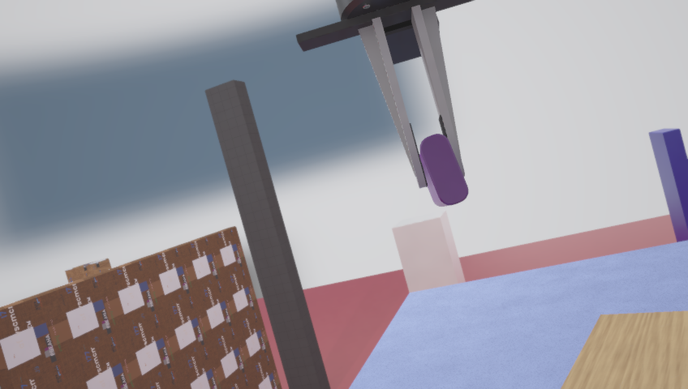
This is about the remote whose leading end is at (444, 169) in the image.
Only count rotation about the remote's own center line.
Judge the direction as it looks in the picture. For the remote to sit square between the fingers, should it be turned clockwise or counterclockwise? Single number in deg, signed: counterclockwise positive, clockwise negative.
-6
